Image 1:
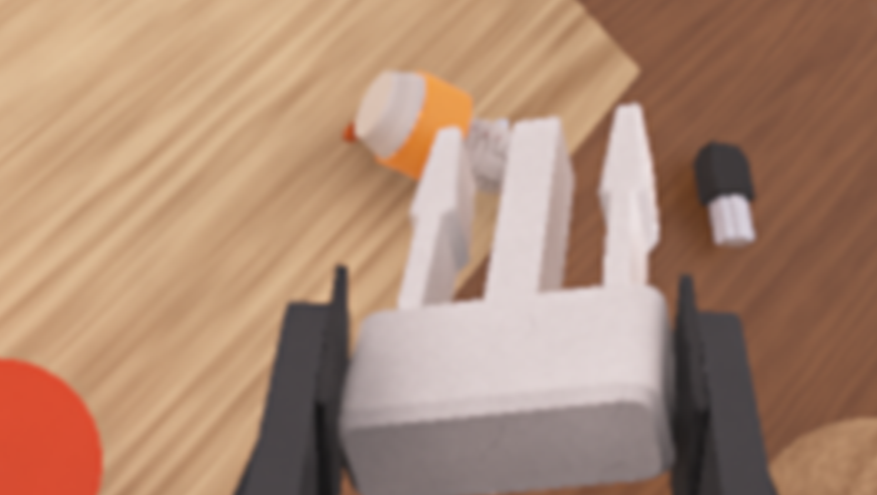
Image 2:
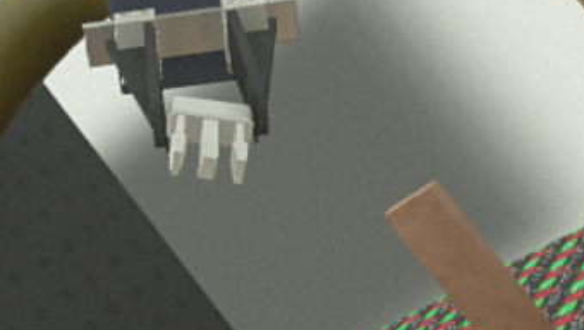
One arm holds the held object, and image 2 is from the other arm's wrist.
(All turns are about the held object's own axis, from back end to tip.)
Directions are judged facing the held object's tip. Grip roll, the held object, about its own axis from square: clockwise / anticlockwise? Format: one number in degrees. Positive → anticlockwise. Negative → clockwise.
-14
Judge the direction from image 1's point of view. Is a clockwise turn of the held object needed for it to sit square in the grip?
Yes
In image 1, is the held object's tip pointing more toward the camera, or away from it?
Away
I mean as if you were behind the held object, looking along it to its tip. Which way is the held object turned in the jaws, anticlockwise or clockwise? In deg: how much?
14° anticlockwise
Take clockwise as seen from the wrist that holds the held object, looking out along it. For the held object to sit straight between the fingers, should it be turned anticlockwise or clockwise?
Clockwise
